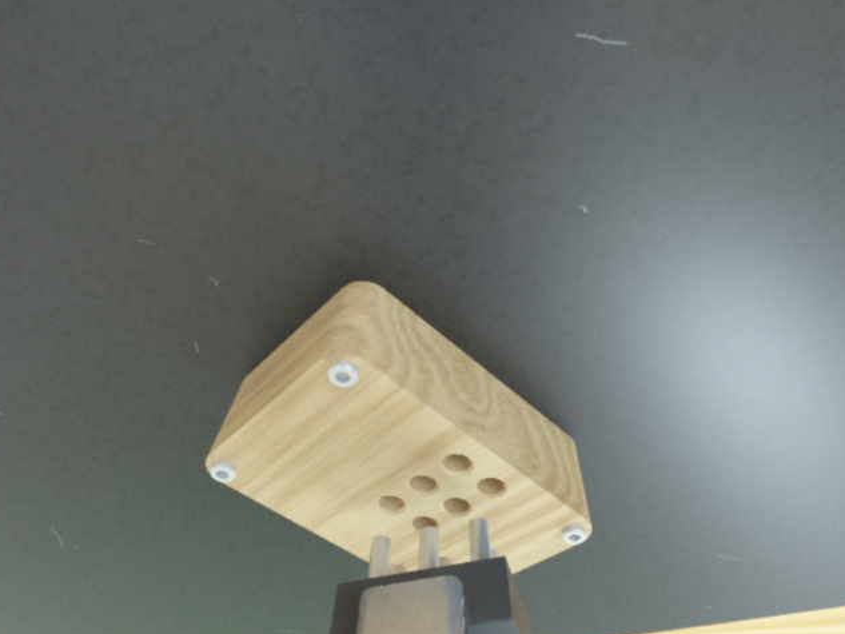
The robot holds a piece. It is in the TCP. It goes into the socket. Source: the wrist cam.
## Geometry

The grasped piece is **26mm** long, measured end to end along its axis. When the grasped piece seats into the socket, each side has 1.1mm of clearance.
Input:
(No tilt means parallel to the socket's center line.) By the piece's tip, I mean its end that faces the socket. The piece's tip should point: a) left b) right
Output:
b
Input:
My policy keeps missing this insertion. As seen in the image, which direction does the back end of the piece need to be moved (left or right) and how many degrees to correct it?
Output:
Left, 2 degrees
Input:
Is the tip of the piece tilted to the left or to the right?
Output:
The tip is tilted to the left.
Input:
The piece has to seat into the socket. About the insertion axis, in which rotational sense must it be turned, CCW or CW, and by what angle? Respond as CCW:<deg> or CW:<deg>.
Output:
CCW:30
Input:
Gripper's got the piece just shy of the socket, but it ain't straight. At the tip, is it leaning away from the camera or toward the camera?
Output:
Away
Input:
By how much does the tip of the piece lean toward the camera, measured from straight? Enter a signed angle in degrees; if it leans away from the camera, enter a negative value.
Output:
-4°
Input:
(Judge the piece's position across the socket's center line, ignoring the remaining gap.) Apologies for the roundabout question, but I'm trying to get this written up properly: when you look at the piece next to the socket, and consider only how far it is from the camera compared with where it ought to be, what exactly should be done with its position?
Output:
Move it closer to the camera
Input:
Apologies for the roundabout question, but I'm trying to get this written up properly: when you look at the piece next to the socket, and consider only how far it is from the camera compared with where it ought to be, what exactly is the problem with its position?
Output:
It's too far from the camera
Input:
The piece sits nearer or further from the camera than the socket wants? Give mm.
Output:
Further, 4 mm.
